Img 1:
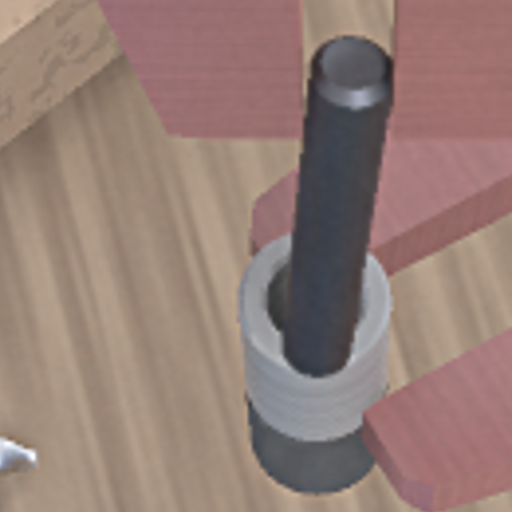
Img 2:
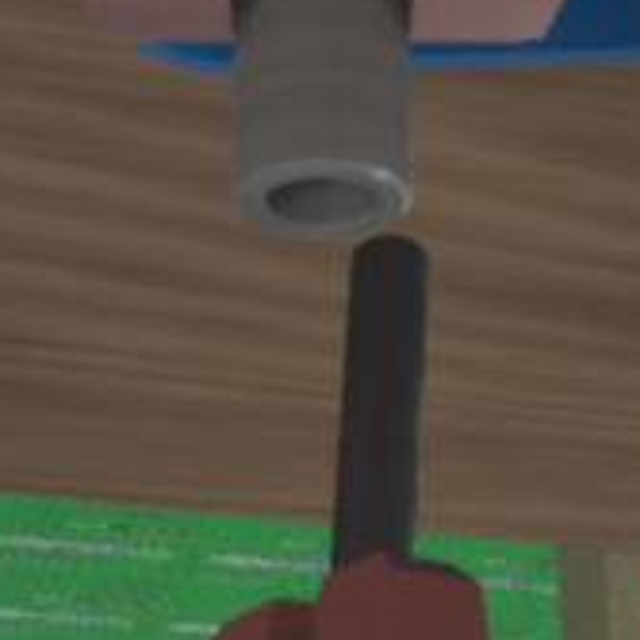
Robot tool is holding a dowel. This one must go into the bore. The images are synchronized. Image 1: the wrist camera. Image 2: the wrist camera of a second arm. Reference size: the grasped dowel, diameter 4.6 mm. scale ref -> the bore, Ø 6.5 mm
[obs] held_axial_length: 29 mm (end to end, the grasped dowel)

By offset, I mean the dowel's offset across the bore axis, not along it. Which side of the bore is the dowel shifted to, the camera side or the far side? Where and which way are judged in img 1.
The camera side, 4.6 mm.
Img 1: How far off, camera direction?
4.6 mm too close to the camera.
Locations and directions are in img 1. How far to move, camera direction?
4.6 mm away from the camera.
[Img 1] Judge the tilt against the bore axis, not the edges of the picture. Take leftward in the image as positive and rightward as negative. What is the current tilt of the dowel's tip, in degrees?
5°
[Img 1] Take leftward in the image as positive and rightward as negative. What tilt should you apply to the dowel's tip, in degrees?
-5°
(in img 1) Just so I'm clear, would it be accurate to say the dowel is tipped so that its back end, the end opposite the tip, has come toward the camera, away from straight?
No
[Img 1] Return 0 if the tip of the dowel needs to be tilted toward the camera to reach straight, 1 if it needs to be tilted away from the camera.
1
